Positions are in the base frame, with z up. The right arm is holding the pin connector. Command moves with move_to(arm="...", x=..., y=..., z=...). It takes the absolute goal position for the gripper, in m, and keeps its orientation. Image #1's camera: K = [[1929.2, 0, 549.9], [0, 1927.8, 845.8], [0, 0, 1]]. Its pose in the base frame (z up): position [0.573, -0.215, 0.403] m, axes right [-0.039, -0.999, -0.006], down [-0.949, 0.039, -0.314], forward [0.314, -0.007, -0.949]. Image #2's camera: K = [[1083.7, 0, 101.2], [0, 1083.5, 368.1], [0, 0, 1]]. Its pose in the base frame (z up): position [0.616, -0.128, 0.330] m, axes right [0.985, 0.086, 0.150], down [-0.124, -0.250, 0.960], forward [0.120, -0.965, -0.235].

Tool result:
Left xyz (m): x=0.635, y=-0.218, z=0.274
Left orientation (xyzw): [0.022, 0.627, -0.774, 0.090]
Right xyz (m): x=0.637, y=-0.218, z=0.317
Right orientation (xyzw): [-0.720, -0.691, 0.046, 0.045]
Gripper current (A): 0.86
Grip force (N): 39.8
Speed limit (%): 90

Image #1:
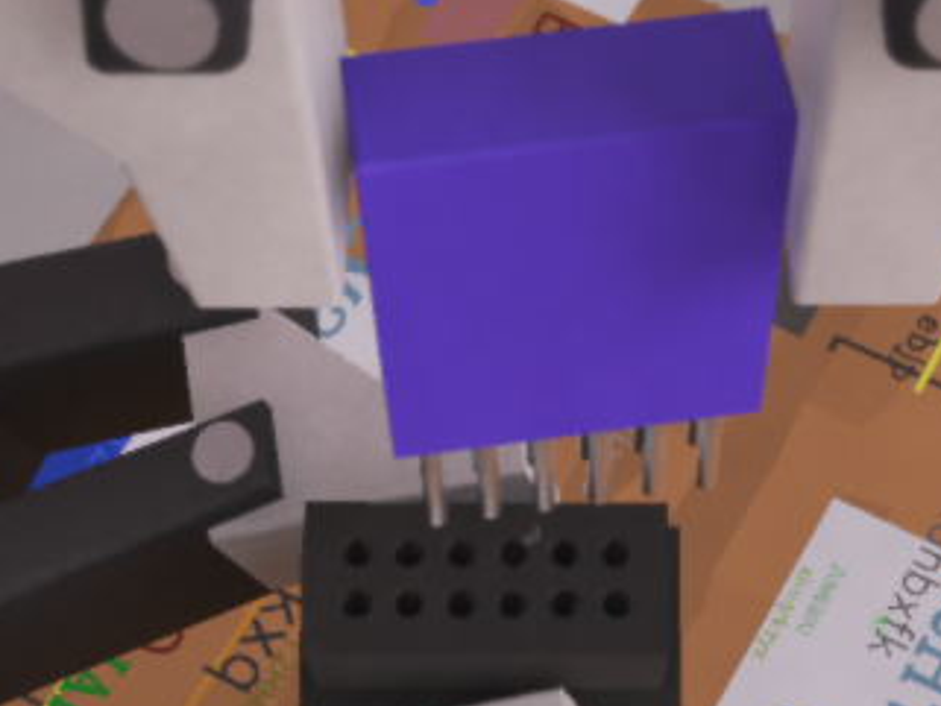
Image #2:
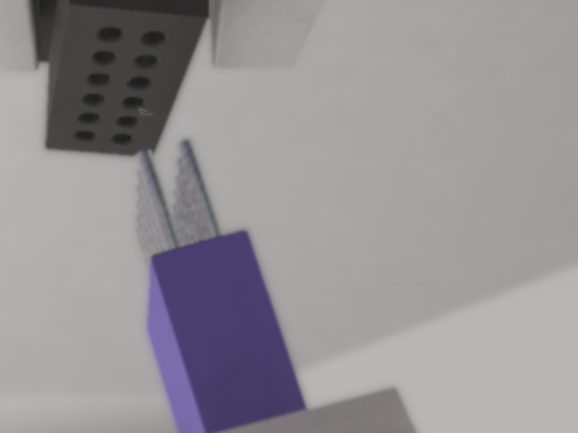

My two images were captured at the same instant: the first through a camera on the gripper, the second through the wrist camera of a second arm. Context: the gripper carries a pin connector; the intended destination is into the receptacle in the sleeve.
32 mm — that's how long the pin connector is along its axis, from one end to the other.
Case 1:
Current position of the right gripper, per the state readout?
x=0.637, y=-0.218, z=0.317
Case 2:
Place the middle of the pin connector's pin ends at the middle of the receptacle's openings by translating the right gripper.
move_to(arm="right", x=0.633, y=-0.212, z=0.310)
